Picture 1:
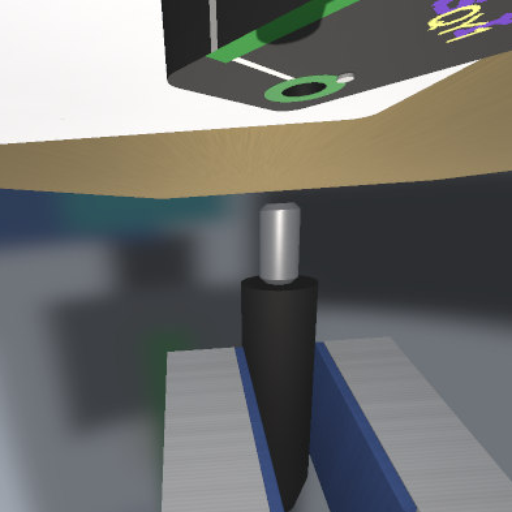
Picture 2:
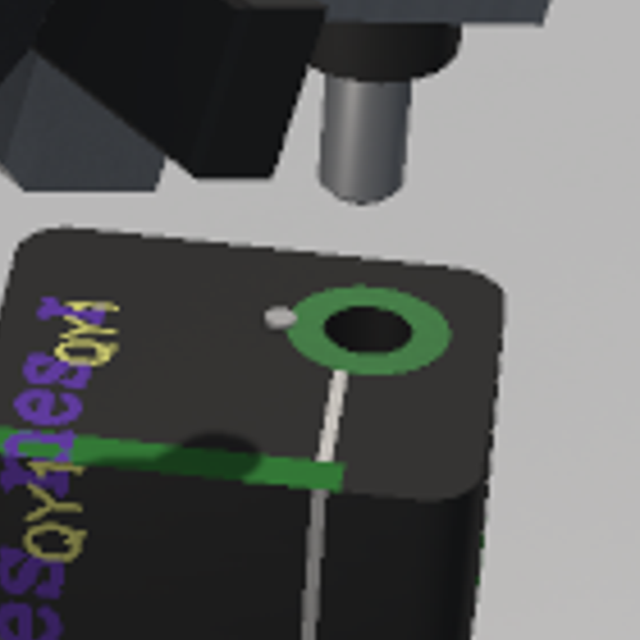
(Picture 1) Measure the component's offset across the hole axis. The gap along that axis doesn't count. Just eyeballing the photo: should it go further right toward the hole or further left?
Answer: It should go further right.
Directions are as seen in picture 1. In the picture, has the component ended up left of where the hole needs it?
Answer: Yes
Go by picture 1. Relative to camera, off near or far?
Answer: Near
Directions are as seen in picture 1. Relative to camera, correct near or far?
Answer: Far
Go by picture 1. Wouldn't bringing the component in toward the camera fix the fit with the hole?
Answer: No
